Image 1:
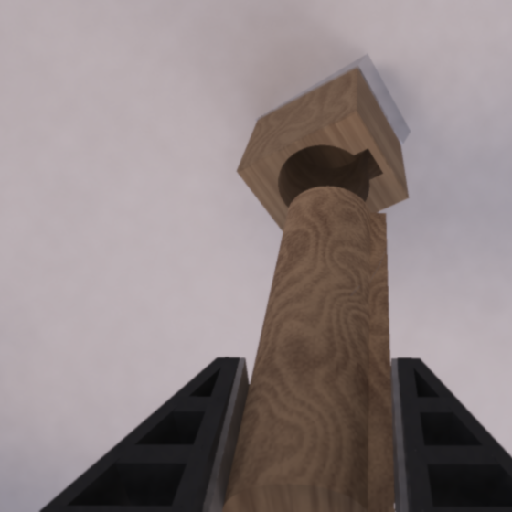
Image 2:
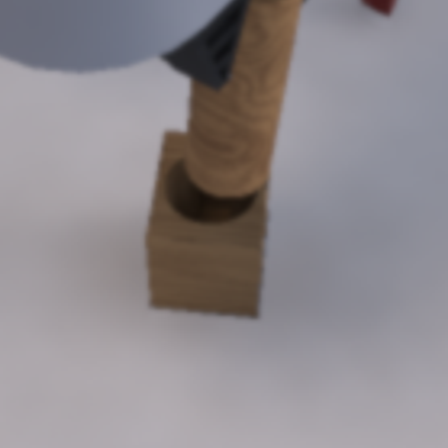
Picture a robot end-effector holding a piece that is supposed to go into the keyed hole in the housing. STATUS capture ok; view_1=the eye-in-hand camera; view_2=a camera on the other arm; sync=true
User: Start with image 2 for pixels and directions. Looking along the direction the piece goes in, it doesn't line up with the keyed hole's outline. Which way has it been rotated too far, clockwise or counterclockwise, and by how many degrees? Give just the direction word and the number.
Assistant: clockwise 29
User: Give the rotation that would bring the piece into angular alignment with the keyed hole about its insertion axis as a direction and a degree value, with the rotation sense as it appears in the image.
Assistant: anticlockwise 29 deg
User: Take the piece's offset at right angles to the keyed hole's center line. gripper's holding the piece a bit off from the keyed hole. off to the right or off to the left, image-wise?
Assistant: to the right
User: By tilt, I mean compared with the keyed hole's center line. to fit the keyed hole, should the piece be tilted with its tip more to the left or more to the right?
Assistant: right
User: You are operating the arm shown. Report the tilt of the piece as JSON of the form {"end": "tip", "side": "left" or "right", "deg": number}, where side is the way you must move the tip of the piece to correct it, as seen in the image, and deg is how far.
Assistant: {"end": "tip", "side": "right", "deg": 3}
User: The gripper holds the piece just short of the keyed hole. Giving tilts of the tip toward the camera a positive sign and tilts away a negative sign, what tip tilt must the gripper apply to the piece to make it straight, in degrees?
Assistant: +4°
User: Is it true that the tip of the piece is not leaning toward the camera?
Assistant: Yes
